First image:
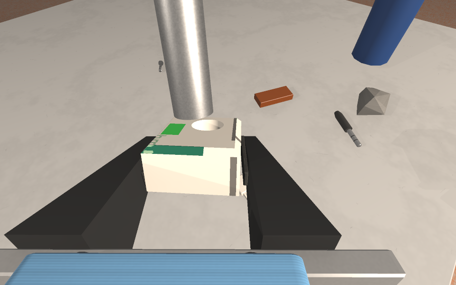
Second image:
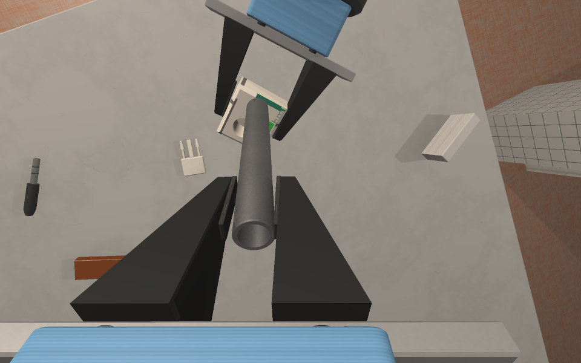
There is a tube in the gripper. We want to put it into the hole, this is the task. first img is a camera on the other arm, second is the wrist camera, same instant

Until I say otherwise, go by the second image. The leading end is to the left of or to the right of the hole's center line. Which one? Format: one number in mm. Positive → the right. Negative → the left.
5.2

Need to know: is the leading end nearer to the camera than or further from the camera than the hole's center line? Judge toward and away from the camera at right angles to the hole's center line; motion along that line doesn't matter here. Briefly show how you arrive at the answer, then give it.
The second image: leading end at [257, 108], hole at [243, 127]
The first image: leading end at [193, 113], hole at [207, 124]
Let g be the gap along the axis, d the offset away from the second image's camera, and s the offset to the right in the second image
s ≈ 5.2 mm
In the second image it looks -13.9 mm out along the axis: 0.43 g + 0.9 d - 0.03 s = -13.9
In the first image it looks 4.1 mm out along the axis: 0.94 g + 0.34 d - 0.01 s = 4.1
Solving: g = 12.0 mm, d = -21.0 mm
Answer: Nearer

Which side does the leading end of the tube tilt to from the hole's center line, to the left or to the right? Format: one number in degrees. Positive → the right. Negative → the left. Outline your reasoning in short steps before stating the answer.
Leading end at [257, 108]
50 mm back along its center line: [256, 147]
If it were straight, that would be at [247, 146]
The difference has a component of 8.6 px to the right
At about 2.15 px/mm, that's 8.6 / 2.15 = 4.0 mm
Its rear end leans asin(4.0 / 50) = 5° that way, so its leading end points to the left
Answer: -5

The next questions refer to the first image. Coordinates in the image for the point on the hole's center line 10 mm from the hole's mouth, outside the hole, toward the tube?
[207, 103]

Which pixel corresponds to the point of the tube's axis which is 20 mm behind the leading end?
[185, 50]

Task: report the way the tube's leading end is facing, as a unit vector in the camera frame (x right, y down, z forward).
[0.07, 0.90, 0.42]

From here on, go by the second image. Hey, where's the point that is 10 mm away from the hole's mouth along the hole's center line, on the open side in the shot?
[241, 134]

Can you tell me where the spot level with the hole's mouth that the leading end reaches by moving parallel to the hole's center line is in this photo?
[259, 102]

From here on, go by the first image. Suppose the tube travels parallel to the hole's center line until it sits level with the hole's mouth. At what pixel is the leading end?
[195, 144]

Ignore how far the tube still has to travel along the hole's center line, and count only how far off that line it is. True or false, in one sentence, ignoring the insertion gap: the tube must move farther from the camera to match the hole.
True, it must move farther from the camera.

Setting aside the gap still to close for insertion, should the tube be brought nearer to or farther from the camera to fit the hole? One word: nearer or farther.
farther
